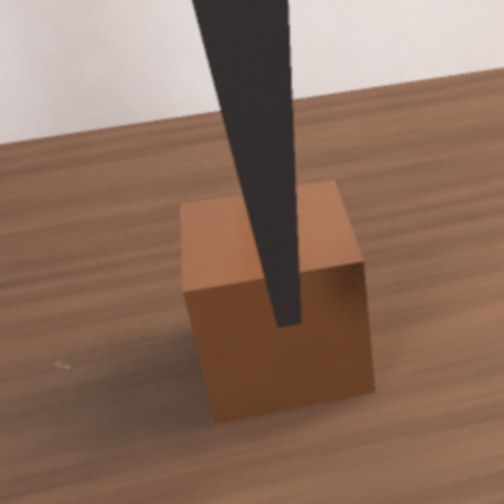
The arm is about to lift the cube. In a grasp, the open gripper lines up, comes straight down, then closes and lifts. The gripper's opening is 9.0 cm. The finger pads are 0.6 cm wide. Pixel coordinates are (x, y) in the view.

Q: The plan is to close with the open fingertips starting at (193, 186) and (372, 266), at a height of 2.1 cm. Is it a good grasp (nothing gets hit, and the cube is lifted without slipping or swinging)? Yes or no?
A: No
